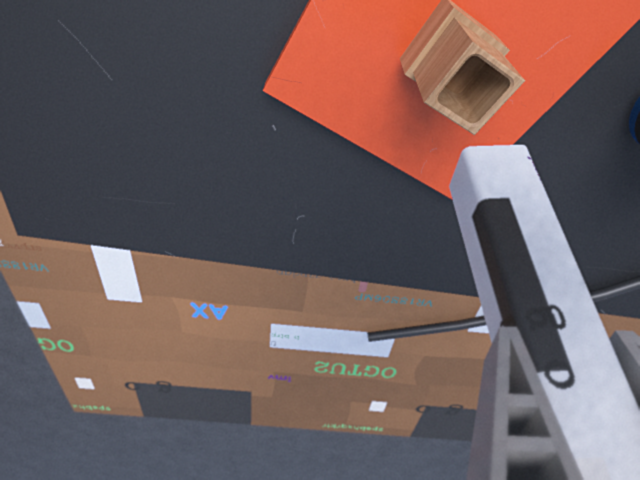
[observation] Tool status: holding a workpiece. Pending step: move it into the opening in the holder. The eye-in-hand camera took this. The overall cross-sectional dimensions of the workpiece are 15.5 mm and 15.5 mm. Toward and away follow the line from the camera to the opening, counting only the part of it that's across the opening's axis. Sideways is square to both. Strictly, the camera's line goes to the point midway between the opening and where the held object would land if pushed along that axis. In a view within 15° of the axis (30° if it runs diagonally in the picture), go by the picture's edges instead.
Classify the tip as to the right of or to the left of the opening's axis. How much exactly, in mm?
6.3 mm left

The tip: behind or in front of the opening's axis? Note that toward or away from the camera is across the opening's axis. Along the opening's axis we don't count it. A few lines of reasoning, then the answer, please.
Tip at [485, 166], opening at [474, 92]
Gap along the axis ≈ 33.2 mm
Pushed straight in, it lands at [457, 109]
Its miss has a component of 5.8 px away from the viewer
Scale that way ≈ 2.94 px/mm
Offset = 5.8 / 2.94 = 2.0 mm
So: Behind

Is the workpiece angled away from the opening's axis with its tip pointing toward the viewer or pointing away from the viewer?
Toward

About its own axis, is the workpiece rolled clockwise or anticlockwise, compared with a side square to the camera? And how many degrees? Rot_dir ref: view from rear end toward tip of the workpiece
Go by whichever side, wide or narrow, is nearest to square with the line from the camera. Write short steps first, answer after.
Across its tip, its midline runs from [457, 167] to [513, 165]
Square to the camera, that would run from [457, 177] to [515, 156]
So it's rolled about 29° clockwise
So: 29 deg clockwise

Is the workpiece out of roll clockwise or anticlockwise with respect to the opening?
Anticlockwise
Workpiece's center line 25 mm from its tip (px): [514, 251]
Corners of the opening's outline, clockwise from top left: [473, 53], [514, 83], [474, 127], [434, 100]
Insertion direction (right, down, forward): [0.02, -0.66, 0.75]
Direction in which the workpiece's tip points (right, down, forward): [-0.04, -0.83, 0.56]
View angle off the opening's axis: 28 deg
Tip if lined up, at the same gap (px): [507, 147]
